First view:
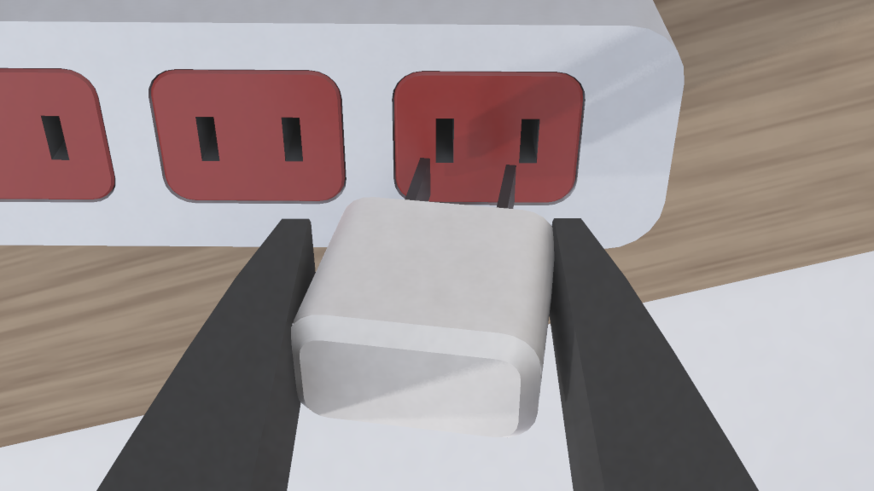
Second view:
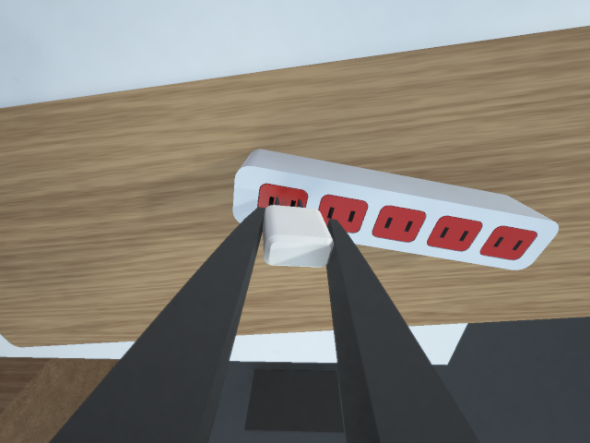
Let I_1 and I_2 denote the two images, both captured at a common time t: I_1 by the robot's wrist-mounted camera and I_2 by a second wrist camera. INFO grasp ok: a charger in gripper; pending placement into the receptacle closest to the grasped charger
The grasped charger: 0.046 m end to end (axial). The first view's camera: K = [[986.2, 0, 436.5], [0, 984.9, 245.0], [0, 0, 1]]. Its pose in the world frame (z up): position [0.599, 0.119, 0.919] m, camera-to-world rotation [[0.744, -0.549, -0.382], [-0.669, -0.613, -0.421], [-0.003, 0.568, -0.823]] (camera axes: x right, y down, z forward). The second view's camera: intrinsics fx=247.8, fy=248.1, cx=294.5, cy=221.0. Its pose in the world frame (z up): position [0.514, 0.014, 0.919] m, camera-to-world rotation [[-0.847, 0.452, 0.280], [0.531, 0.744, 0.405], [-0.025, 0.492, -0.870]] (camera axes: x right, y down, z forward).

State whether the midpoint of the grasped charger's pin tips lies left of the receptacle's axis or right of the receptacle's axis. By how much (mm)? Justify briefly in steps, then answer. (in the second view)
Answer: Tip at (287, 202), receptacle at (281, 204)
Gap along the axis ≈ 4.6 mm
Pushed straight in, it lands at (287, 199)
Its miss has a component of 5.2 px right
Scale that way ≈ 1.72 px/mm
Offset = 5.2 / 1.72 = 3.0 mm
Answer: Right, 3.0 mm

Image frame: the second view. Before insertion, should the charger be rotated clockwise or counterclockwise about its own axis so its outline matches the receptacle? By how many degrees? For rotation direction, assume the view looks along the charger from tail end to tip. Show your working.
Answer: Across its tip, its midline runs from (274, 201) to (299, 203)
Matched to the receptacle, that would run from (274, 201) to (299, 204)
So it's rolled about 1° counterclockwise
Answer: Clockwise, 1 degree

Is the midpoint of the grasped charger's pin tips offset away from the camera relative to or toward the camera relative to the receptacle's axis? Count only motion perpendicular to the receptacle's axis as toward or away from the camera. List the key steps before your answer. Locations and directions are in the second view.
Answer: The second view: tip at (287, 202), receptacle at (281, 204)
The first view: tip at (467, 178), receptacle at (487, 141)
Let g be the gap along the axis, d the offset away from the second view's camera, and s the offset to the right in the second view
s ≈ 3.0 mm
In the second view it looks -1.4 mm out along the axis: 0.44 g + 0.9 d - 0.02 s = -1.4
In the first view it looks 5.3 mm out along the axis: 0.48 g - 0.87 d - 0.07 s = 5.3
Solving: g = 4.7 mm, d = -3.8 mm
Answer: Toward

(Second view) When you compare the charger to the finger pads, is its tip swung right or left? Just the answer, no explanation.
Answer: Left

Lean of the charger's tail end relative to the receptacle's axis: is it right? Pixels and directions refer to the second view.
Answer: Yes

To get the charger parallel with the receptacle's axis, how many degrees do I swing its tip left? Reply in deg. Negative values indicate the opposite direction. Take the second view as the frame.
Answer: -9

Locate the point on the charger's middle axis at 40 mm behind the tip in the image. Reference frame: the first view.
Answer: (419, 352)

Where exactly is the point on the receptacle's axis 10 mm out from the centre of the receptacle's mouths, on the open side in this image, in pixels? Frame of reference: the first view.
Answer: (489, 175)

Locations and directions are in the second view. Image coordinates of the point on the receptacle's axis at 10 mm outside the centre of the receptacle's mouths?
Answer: (280, 212)

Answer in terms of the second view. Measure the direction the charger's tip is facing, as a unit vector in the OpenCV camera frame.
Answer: [-0.13, -0.51, 0.85]

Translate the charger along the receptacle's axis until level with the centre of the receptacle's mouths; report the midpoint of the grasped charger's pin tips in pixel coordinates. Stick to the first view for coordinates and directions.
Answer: (467, 163)
